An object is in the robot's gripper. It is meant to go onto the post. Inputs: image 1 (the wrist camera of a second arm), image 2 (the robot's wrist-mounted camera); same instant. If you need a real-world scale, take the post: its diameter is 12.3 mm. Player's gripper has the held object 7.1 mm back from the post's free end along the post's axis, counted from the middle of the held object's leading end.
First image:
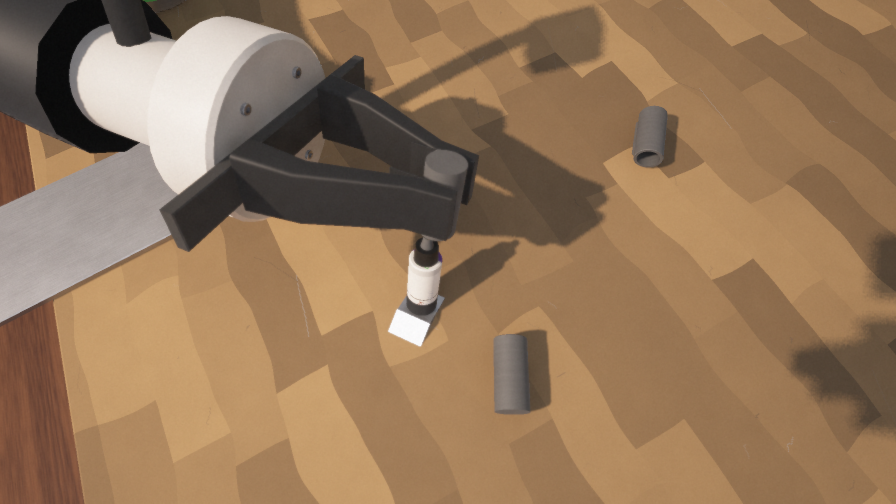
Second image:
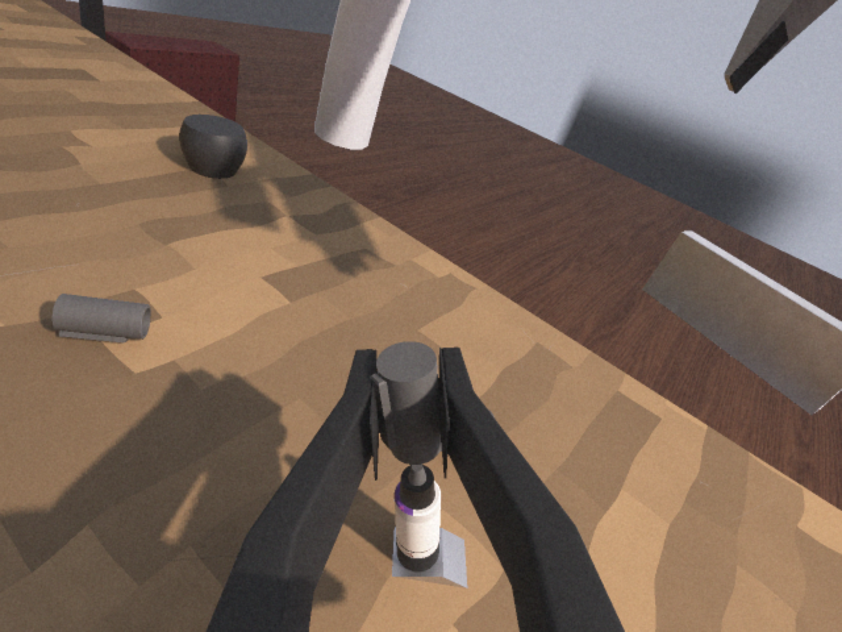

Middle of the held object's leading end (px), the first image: [436, 228]
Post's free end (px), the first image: [427, 236]
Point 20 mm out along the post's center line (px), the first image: [431, 204]
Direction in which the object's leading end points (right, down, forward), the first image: [-0.13, 0.71, 0.70]
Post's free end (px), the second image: [417, 466]
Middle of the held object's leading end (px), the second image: [416, 443]
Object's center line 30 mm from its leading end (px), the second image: [408, 374]
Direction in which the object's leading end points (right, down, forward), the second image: [0.08, 0.81, 0.58]
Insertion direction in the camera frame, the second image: [0.01, 0.81, 0.59]
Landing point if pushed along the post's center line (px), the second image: [416, 457]
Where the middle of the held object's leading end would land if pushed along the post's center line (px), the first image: [435, 239]

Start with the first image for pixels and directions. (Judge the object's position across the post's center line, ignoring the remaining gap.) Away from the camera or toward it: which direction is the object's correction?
Away from the camera.

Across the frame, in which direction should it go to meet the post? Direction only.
left

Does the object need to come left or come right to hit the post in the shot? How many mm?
Left, 3.4 mm

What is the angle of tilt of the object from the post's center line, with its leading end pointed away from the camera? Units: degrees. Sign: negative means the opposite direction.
-3.8

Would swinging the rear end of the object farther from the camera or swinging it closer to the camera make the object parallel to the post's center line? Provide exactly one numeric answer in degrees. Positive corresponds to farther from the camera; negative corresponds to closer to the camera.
-3.8

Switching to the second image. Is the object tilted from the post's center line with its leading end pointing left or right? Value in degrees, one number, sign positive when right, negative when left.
4.1

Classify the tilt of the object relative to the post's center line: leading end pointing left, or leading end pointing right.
Right
